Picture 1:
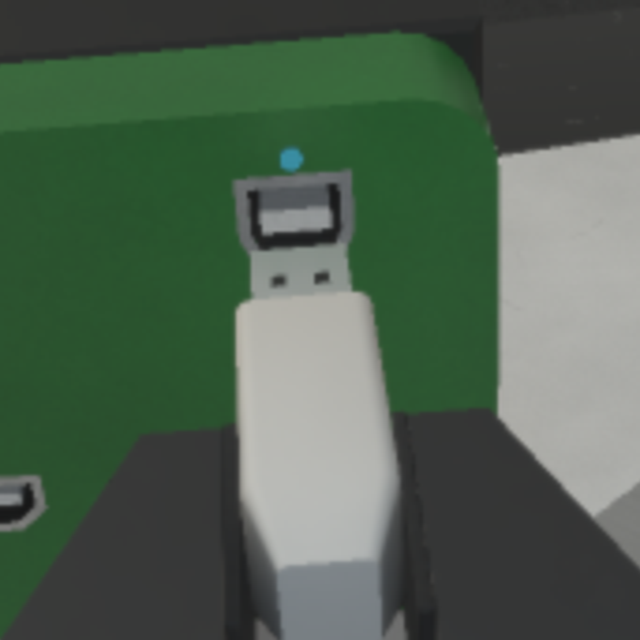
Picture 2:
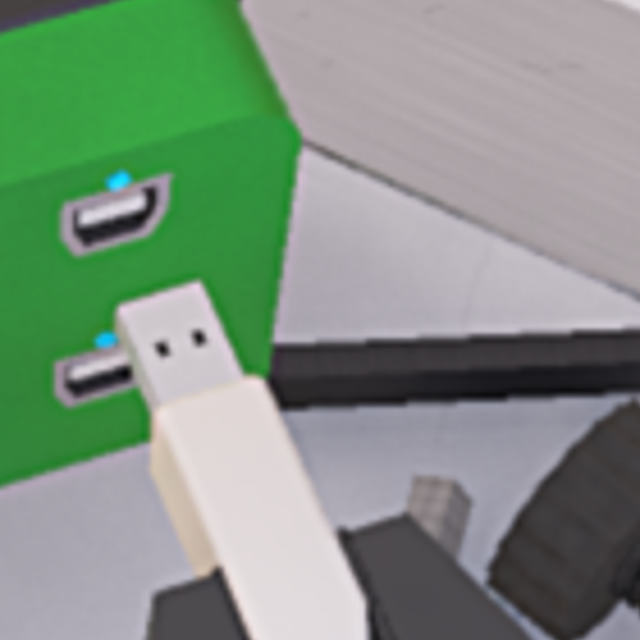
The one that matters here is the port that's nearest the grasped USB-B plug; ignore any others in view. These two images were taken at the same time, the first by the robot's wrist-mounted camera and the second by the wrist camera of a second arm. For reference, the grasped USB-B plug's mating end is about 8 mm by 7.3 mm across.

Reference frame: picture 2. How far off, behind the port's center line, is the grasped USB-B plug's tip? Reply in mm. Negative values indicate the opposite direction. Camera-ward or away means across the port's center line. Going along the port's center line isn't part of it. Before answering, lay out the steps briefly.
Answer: Picture 2: tip at (156, 313), port at (114, 217)
Picture 1: tip at (300, 284), port at (296, 224)
Let g be the gap along the axis, d the offset away from picture 2's camera, and s the offset to the right in picture 2
s ≈ 0.0 mm
In picture 2 it looks 9.6 mm out along the axis: 0.87 g + 0.49 d = 9.6
In picture 1 it looks 5.0 mm out along the axis: 0.46 g + 0.86 d - 0.22 s = 5.0
Solving: g = 11.1 mm, d = -0.1 mm
=> -0.1

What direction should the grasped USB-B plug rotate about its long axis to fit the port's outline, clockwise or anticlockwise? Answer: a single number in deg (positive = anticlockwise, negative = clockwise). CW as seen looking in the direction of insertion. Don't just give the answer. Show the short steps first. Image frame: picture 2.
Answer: Across its tip, its midline runs from (115, 325) to (196, 300)
Matched to the port, that would run from (115, 325) to (196, 300)
So it's rolled about 0°
=> 0

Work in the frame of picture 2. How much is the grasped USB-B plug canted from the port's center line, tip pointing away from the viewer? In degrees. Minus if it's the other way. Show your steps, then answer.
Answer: If it were straight, the grasped USB-B plug would be seen about 62° from end-on
It's seen about 63° from end-on
Its tail end leans 63 - 62 = 1° away from the viewer, so its tip points toward the viewer
=> -1

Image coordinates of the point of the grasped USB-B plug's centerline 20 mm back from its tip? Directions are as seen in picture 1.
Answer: (312, 415)

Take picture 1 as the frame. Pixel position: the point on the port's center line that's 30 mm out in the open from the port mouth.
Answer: (309, 408)

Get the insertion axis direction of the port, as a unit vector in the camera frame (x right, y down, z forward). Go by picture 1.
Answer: [-0.03, -0.59, 0.80]

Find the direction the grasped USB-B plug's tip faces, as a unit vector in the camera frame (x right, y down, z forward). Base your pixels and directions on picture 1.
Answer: [-0.04, -0.59, 0.80]

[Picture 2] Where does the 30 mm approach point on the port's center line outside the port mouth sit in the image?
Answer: (230, 486)

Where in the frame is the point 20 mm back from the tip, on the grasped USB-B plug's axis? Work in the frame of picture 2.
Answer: (236, 494)

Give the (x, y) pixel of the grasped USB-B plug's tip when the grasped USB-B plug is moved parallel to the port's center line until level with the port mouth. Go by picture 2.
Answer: (114, 217)

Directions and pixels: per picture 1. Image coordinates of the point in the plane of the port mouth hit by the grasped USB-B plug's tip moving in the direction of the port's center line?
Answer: (296, 224)
